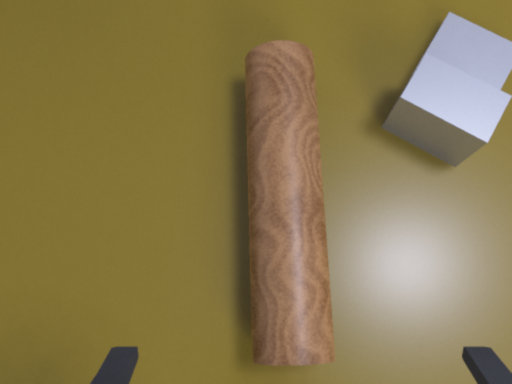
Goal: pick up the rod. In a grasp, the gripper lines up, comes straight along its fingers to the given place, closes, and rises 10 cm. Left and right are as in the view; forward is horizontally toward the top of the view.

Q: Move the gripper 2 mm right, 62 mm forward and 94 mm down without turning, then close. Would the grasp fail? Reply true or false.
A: true

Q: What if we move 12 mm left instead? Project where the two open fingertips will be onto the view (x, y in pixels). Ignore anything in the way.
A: (94, 351) and (417, 351)

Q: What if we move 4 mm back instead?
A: (137, 366) and (464, 367)
